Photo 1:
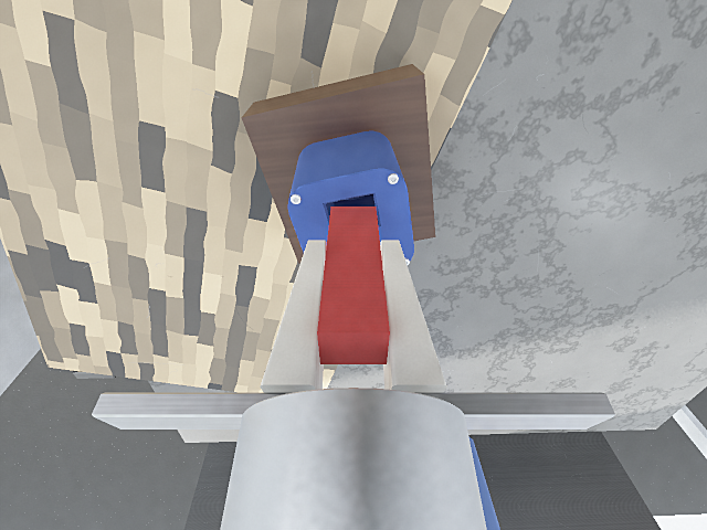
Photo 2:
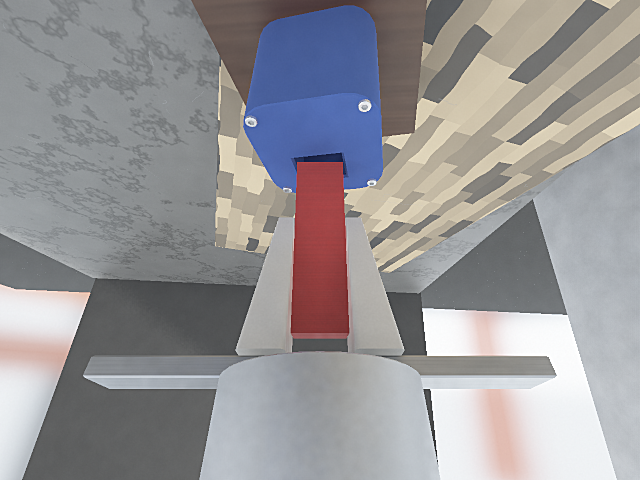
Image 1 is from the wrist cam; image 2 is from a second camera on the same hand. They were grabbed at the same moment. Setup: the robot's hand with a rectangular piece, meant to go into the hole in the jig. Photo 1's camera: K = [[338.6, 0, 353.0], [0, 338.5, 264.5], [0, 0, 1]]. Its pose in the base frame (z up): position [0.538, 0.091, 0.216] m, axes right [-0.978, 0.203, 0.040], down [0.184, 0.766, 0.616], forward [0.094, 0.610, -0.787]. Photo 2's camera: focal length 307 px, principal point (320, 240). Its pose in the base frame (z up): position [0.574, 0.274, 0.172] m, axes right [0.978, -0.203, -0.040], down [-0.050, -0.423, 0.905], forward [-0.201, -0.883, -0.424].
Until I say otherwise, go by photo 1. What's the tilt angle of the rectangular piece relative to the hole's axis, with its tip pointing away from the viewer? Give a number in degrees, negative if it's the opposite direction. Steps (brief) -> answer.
Tip at (353, 220)
50 mm back along its center line: (353, 299)
If it were straight, that would be at (359, 299)
The difference has a component of 0.5 px toward the viewer
At about 2.23 px/mm, that's 0.5 / 2.23 = 0.2 mm
Its tail end leans asin(0.2 / 50) = 0° that way
Answer: 0
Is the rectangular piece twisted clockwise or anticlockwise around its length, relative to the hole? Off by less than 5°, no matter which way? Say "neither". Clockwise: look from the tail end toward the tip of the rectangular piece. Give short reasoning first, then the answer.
Across its tip, its midline runs from (331, 220) to (375, 220)
Matched to the hole, that would run from (332, 224) to (375, 216)
So it's rolled about 12° clockwise
Answer: Clockwise
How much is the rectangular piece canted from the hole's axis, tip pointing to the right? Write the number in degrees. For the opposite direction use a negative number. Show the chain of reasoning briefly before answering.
Tip at (353, 220)
50 mm back along its center line: (353, 299)
If it were straight, that would be at (359, 299)
The difference has a component of 6.2 px to the left
At about 3.09 px/mm, that's 6.2 / 3.09 = 2.0 mm
Its tail end leans asin(2.0 / 50) = 2° that way, so its tip points to the right
Answer: 2
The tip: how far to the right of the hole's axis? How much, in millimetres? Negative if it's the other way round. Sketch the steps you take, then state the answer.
Tip at (353, 220), hole at (352, 215)
Gap along the axis ≈ 2.9 mm
Pushed straight in, it lands at (353, 216)
Its miss has a component of 0.3 px to the right
Scale that way ≈ 2.24 px/mm
Offset = 0.3 / 2.24 = 0.1 mm
Answer: 0.1
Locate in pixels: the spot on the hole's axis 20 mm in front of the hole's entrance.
(354, 240)
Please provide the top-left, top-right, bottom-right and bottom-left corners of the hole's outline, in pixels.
(325, 204), (373, 194), (378, 224), (333, 233)
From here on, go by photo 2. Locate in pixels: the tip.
(320, 172)
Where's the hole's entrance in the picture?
(320, 168)
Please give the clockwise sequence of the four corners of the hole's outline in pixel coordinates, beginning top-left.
(293, 159), (341, 154), (346, 176), (302, 180)
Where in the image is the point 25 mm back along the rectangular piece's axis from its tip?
(320, 221)
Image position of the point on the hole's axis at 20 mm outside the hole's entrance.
(318, 206)
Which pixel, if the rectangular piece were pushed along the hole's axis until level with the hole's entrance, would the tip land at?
(320, 166)
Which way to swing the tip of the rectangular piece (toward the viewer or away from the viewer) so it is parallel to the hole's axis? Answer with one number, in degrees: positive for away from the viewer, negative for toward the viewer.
0
